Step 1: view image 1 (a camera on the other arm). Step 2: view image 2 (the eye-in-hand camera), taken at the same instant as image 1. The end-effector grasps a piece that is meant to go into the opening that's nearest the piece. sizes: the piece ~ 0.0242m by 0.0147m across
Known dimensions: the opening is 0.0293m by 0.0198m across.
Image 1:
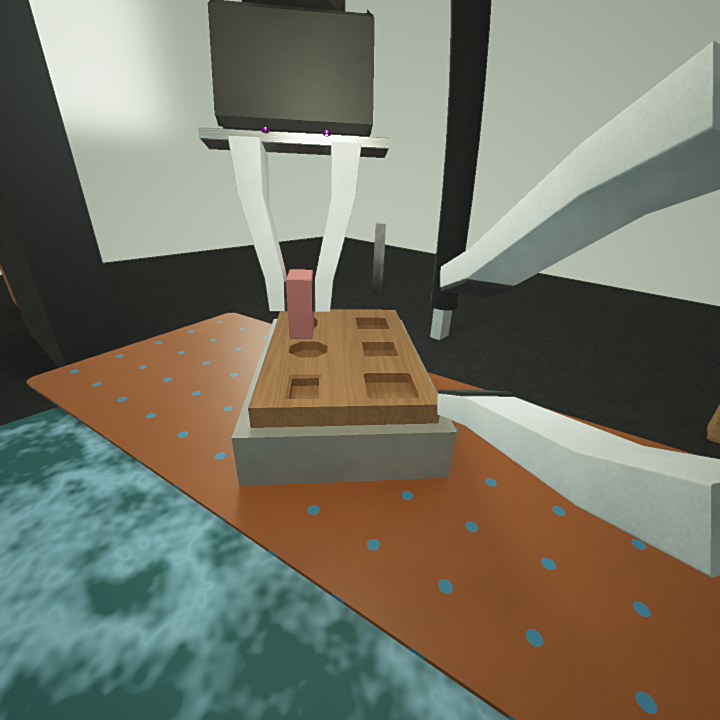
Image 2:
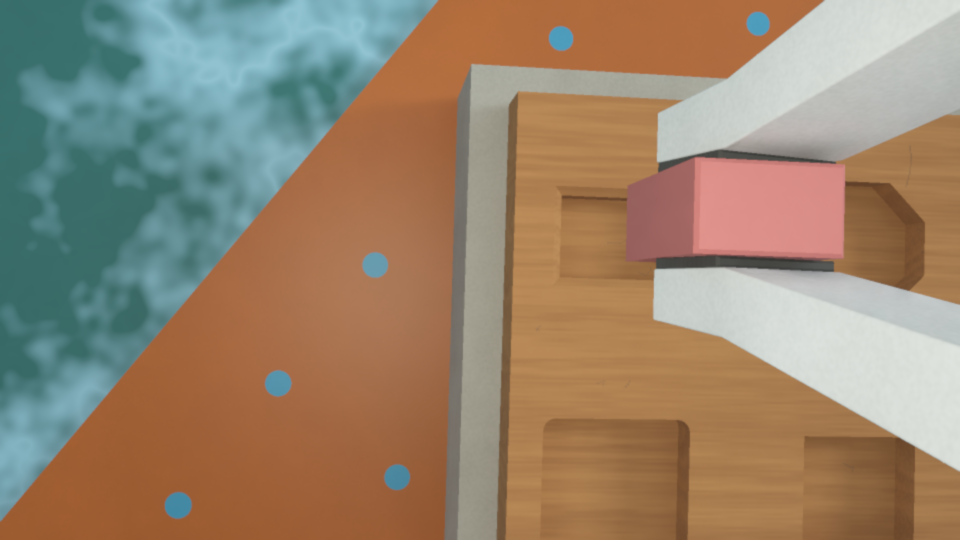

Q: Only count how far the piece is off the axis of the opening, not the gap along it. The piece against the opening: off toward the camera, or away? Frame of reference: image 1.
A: away
